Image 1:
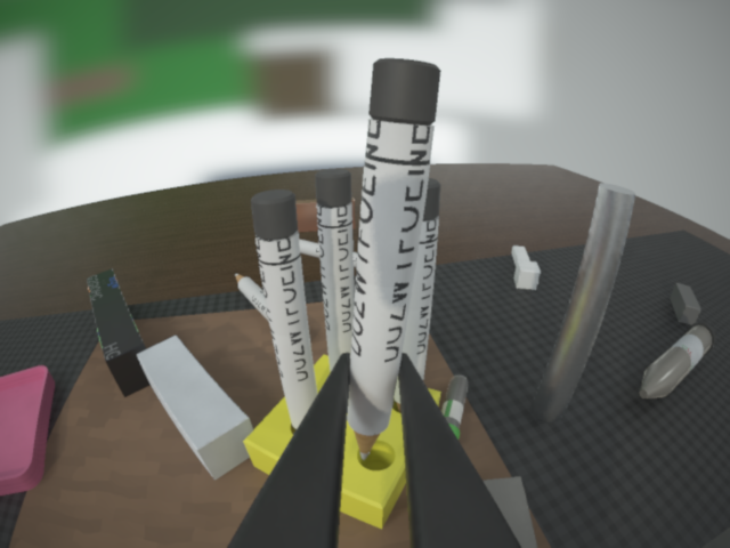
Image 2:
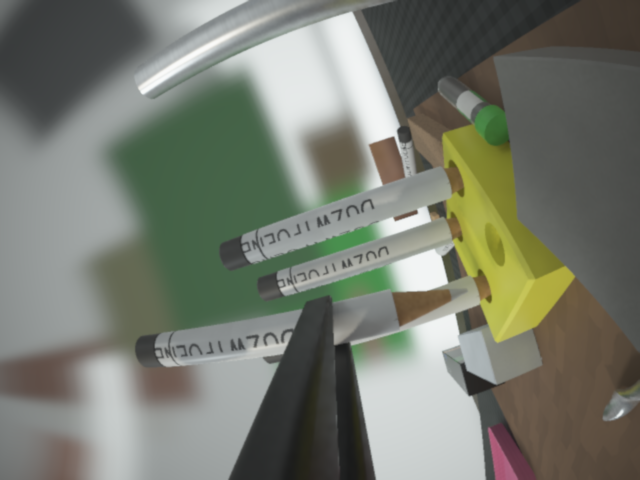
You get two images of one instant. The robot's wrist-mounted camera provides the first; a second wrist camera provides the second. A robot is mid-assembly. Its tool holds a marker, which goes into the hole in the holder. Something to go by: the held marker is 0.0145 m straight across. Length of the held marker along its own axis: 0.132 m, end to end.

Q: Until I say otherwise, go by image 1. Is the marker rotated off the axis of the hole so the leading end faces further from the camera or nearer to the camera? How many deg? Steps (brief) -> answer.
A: If it were straight, the marker would be seen about 33° from end-on
It's seen about 32° from end-on
Its tail end leans 33 - 32 = 1° nearer to the camera, so its leading end points further from the camera
=> 1° further
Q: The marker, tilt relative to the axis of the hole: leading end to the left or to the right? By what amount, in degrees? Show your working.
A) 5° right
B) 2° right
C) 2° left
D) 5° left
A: Leading end at (363, 457)
50 mm back along its center line: (374, 368)
If it were straight, that would be at (360, 367)
The difference has a component of 14.0 px to the right
At about 3.36 px/mm, that's 14.0 / 3.36 = 4.2 mm
Its tail end leans asin(4.2 / 50) = 5° that way, so its leading end points to the left
=> D
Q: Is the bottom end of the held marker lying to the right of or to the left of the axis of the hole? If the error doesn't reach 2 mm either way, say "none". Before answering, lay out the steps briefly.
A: Leading end at (363, 457), hole at (376, 455)
Gap along the axis ≈ 17.1 mm
Pushed straight in, it lands at (364, 478)
Its miss has a component of 11.9 px to the left
Scale that way ≈ 2.29 px/mm
Offset = 11.9 / 2.29 = 5.2 mm
=> left
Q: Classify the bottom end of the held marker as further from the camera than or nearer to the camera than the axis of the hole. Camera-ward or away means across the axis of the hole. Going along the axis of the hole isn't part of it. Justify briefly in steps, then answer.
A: Image 1: leading end at (363, 457), hole at (376, 455)
Image 2: leading end at (467, 290), hole at (494, 244)
Let g be the gap along the axis, d the offset away from image 1's camera, and s the offset to the right in image 1
s ≈ -5.2 mm
In image 1 it looks -1.2 mm out along the axis: 0.54 g + 0.84 d + 0.02 s = -1.2
In image 2 it looks 13.8 mm out along the axis: 0.94 g + 0.27 d - 0.19 s = 13.8
Solving: g = 17.2 mm, d = -12.3 mm
=> nearer
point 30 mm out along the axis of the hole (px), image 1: (376, 414)
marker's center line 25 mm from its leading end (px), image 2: (397, 309)
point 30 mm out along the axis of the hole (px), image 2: (420, 270)
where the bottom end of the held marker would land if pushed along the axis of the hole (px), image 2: (510, 273)
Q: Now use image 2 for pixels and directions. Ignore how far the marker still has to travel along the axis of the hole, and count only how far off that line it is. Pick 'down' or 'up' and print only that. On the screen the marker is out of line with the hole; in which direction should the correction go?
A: up
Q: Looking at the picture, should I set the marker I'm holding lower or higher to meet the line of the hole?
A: higher
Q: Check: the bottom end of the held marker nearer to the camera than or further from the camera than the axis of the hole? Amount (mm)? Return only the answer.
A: 6.4 mm nearer
